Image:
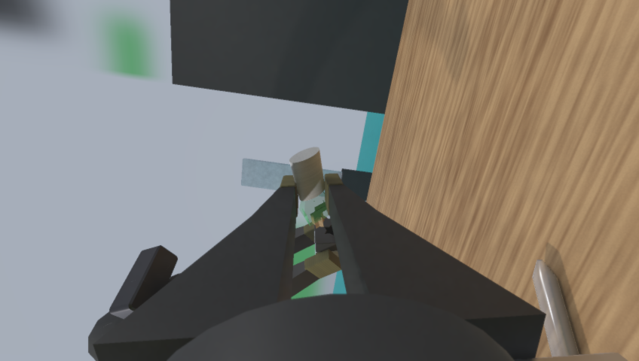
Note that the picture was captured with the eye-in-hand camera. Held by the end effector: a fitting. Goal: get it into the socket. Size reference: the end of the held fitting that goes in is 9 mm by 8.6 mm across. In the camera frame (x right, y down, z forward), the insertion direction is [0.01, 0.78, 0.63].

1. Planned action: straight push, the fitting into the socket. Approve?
No. Swing the fitting's rear end 6 degrees right and 7 degrees away from the camera, pivoting on its tip. Twist it 26 degrees clockwise, as seen from its rear end. Move the fitting 8.9 mm right and 3.6 mm away from the camera. Then slide it straight in.
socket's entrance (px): [330, 230]
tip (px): [318, 223]
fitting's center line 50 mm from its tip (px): [309, 176]
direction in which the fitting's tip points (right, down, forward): [0.12, 0.69, 0.72]
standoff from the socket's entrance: 11.5 mm
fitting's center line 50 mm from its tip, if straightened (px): [318, 169]
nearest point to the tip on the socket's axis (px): [331, 220]
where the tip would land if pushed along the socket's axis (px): [318, 233]
